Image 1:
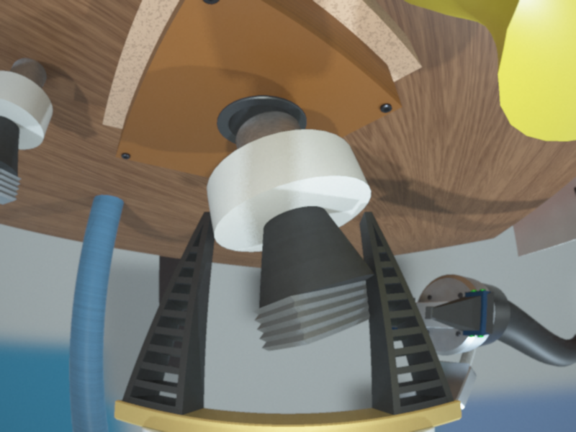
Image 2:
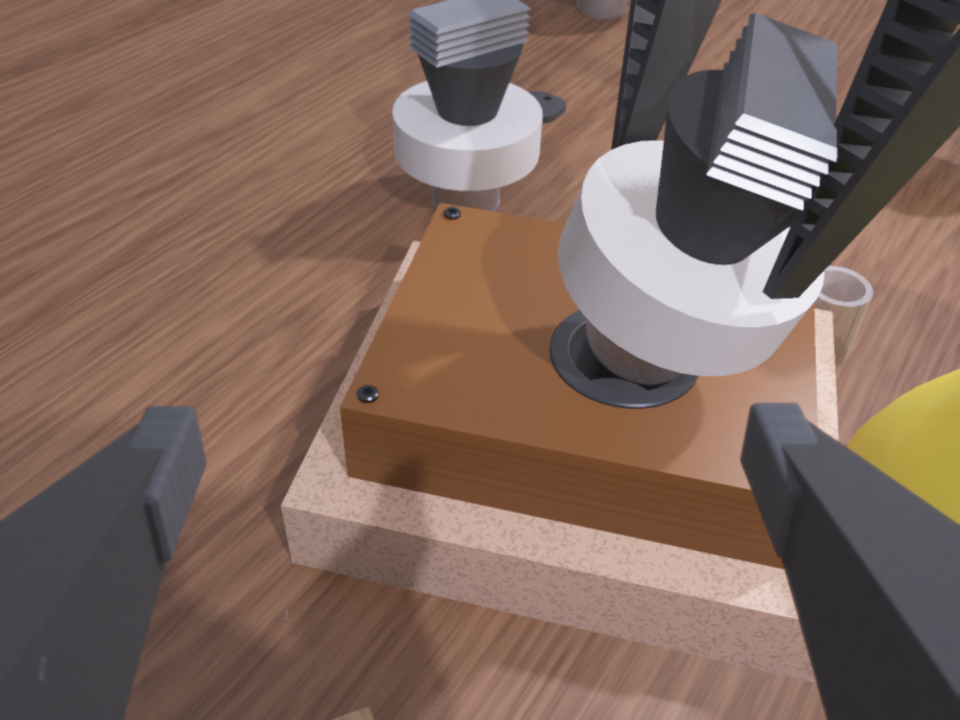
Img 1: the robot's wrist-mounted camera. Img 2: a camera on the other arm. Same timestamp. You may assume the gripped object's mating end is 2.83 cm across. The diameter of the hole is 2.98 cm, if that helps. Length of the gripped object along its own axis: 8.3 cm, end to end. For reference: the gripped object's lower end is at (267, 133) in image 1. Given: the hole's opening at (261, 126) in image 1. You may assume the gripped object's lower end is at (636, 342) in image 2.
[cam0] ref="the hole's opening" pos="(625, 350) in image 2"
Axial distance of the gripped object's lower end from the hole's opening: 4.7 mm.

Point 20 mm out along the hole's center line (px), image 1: (262, 166)
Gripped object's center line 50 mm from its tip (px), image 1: (301, 241)
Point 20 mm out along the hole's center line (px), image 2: (636, 292)
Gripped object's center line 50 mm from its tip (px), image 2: (719, 201)
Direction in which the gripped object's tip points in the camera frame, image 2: [-0.23, 0.60, 0.76]
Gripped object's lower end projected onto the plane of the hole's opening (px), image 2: (633, 355)
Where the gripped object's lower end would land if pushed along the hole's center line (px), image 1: (267, 124)
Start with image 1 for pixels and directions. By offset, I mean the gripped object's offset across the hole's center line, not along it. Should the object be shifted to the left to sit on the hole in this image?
Yes
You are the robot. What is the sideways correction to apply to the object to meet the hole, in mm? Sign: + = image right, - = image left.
-2.4 mm
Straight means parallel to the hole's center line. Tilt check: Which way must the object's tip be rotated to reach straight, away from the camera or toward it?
The tip must be rotated 8° toward the camera.
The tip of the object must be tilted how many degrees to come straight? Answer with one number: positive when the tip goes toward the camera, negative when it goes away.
+8°
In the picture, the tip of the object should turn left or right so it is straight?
right
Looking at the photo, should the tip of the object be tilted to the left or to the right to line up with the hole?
To the right.
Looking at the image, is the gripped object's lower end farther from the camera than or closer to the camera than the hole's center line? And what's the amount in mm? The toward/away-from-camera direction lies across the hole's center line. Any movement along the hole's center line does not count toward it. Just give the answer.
Closer, 1.1 mm
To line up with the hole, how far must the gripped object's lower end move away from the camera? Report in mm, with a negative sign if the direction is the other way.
+1.1
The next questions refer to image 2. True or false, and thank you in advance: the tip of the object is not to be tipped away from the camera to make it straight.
True
